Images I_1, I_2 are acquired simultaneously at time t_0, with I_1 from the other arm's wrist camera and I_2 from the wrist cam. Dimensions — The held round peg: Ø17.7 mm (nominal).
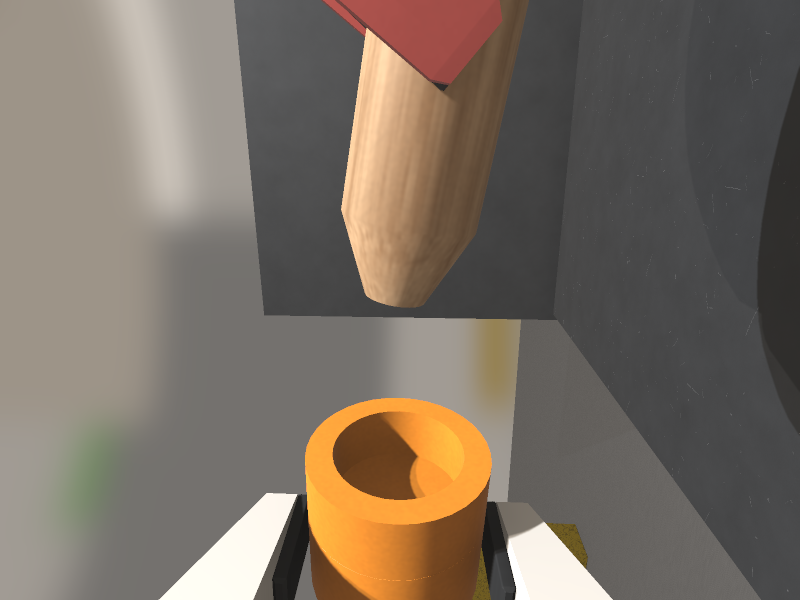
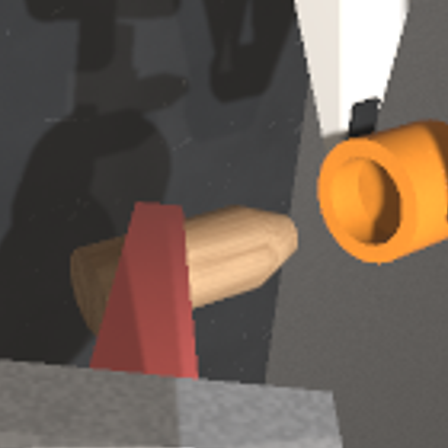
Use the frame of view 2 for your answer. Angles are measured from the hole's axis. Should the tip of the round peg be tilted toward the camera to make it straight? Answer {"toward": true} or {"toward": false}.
{"toward": false}
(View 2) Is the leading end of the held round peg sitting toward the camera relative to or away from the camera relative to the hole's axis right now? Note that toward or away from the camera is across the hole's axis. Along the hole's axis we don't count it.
toward
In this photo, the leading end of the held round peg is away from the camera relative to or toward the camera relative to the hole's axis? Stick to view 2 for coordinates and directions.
toward
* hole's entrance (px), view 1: [398, 450]
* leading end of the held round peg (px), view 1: [394, 296]
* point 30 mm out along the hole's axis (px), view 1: [405, 267]
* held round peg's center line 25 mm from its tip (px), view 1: [430, 102]
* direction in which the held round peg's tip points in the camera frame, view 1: [-0.18, 0.94, 0.30]
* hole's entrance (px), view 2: [365, 201]
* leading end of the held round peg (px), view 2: [286, 233]
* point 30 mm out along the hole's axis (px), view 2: [266, 235]
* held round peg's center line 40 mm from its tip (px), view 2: [113, 286]
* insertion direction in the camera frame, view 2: [0.82, -0.24, 0.53]
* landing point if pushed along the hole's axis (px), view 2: [369, 204]
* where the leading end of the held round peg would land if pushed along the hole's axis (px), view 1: [390, 448]
